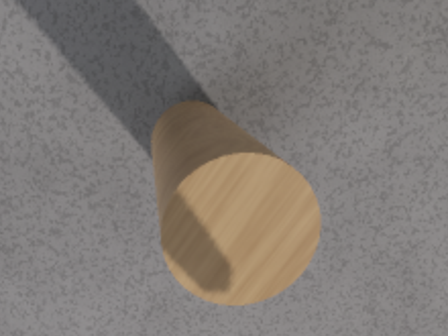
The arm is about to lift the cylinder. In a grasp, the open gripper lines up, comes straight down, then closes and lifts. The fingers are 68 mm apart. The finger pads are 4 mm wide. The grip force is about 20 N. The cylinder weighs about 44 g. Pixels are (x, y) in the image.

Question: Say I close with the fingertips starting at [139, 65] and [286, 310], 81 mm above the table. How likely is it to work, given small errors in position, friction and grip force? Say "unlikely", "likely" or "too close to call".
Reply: likely
